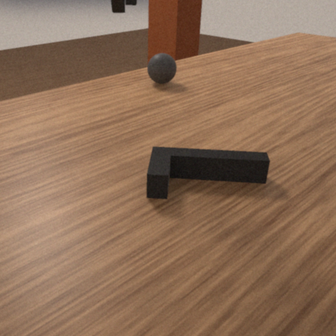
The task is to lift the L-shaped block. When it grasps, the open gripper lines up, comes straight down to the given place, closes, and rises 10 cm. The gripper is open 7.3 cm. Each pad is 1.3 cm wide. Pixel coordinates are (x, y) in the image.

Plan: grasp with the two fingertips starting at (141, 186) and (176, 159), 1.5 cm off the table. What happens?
A finger hits the L-shaped block on the way in.
